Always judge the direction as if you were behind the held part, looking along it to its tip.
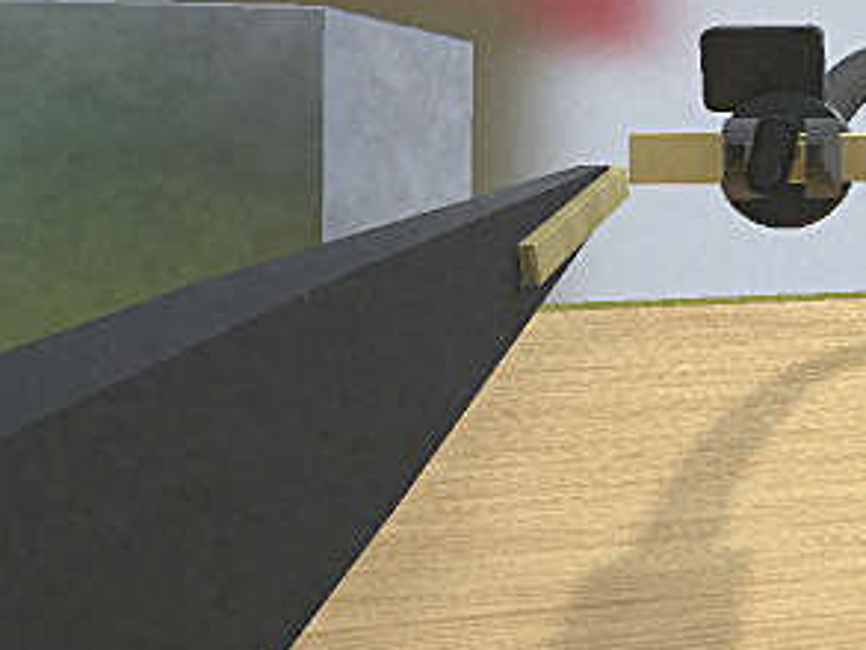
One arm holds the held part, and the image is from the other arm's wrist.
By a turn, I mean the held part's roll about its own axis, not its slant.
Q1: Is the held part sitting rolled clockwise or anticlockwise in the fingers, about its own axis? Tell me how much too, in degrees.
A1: anticlockwise, 12 deg
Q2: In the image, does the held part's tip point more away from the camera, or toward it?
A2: toward
